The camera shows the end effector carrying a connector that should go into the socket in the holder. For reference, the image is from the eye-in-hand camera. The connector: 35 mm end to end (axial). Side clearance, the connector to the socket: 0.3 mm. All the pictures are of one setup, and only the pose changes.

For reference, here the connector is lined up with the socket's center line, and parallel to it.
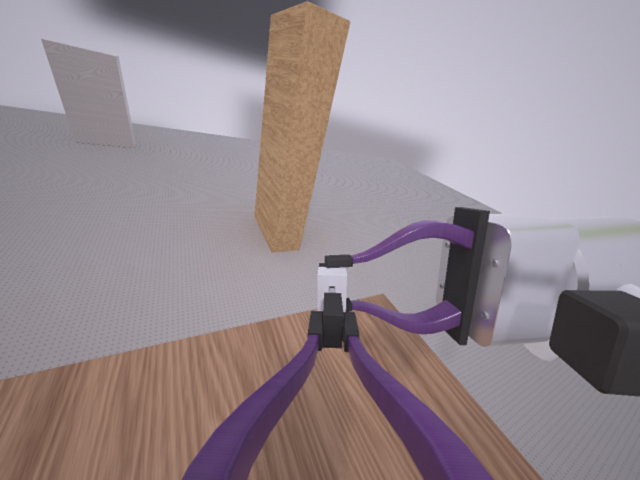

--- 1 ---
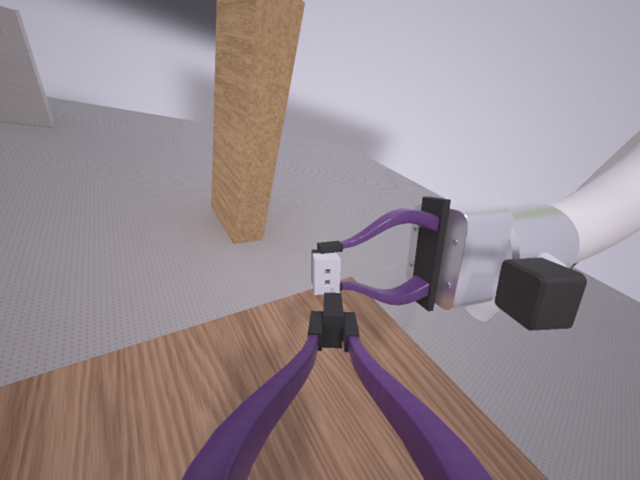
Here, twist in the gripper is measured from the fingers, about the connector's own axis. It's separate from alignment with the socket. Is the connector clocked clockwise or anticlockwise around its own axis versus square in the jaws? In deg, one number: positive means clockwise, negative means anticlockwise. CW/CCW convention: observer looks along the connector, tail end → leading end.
0.0
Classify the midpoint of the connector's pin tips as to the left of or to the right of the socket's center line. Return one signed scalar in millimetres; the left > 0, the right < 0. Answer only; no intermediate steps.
1.6
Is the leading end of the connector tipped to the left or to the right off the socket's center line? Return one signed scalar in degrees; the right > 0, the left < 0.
8.4
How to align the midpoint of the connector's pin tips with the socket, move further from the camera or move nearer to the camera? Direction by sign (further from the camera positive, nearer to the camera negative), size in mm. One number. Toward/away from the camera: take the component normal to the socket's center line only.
-1.8
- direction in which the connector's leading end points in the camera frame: [0.05, -0.26, 0.96]

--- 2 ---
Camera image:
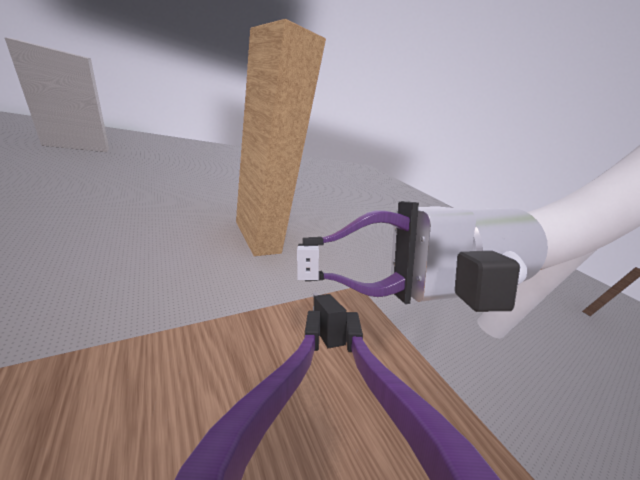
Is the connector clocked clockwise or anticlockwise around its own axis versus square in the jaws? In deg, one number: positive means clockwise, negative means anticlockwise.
-1.1
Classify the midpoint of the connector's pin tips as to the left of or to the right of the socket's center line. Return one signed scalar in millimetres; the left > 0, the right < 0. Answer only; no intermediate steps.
-4.2
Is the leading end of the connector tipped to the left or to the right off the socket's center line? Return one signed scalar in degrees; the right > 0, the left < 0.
-15.6
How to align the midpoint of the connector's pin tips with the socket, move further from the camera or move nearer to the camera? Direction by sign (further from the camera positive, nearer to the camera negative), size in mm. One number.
-4.9
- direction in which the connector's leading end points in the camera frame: [-0.29, -0.15, 0.94]

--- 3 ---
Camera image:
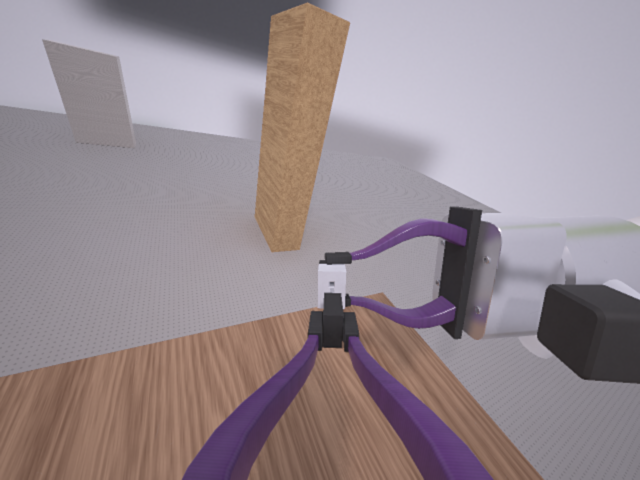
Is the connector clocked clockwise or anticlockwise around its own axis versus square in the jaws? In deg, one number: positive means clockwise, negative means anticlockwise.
0.0
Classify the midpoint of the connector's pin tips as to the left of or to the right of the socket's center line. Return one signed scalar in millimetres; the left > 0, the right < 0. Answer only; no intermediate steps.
0.0
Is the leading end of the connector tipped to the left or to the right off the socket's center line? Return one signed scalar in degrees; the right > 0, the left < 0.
0.0
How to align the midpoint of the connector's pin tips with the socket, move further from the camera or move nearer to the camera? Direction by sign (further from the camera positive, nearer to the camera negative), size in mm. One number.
0.0
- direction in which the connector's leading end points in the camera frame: [0.05, -0.25, 0.97]

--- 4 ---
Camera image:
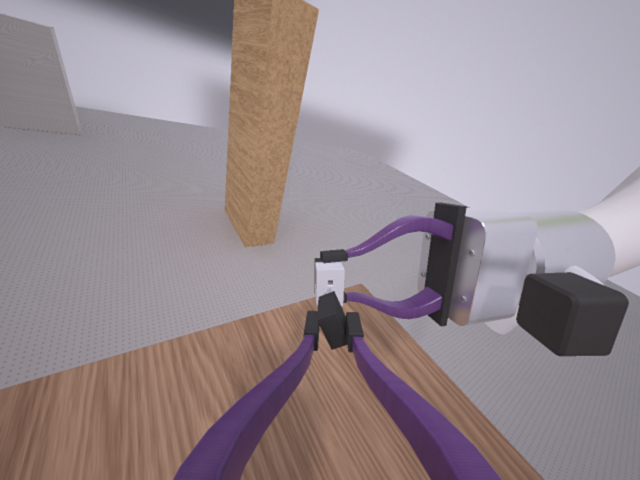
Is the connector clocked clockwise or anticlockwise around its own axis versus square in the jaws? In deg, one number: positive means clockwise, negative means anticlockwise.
-24.1
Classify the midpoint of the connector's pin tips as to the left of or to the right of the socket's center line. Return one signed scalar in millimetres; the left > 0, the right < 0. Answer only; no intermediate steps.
0.1
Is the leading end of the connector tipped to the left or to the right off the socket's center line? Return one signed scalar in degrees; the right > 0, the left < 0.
6.2
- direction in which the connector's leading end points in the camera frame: [0.05, -0.26, 0.96]
